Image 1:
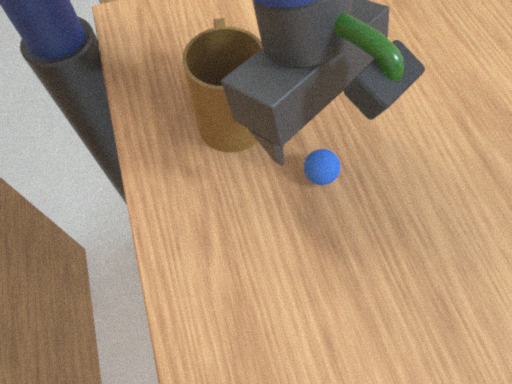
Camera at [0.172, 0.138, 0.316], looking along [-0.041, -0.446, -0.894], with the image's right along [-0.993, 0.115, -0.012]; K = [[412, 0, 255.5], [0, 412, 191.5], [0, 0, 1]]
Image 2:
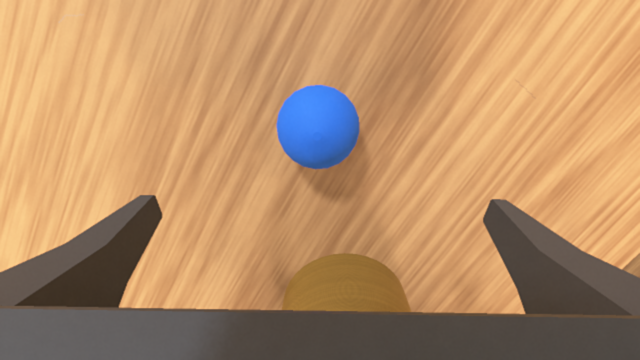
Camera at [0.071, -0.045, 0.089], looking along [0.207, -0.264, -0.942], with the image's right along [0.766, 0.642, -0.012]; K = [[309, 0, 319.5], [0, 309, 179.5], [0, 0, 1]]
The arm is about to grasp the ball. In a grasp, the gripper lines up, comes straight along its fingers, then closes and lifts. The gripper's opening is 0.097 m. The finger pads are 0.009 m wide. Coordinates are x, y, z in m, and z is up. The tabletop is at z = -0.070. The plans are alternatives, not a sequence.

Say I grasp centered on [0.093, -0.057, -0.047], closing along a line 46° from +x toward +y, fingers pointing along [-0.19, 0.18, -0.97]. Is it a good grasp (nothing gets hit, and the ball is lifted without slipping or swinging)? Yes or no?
Yes

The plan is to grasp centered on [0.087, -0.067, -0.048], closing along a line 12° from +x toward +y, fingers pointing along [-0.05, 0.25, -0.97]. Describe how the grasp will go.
It's held firmly, and lifts cleanly.

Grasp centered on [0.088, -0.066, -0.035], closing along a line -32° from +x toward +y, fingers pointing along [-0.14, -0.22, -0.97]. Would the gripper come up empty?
Yes.

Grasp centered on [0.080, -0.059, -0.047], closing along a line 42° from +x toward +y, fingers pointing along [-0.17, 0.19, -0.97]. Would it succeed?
Yes.

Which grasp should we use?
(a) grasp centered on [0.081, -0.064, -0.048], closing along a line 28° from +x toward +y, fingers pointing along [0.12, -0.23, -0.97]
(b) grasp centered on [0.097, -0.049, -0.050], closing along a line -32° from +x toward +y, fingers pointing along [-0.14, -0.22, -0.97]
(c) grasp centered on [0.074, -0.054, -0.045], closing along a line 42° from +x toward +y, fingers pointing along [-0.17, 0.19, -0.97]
(a)
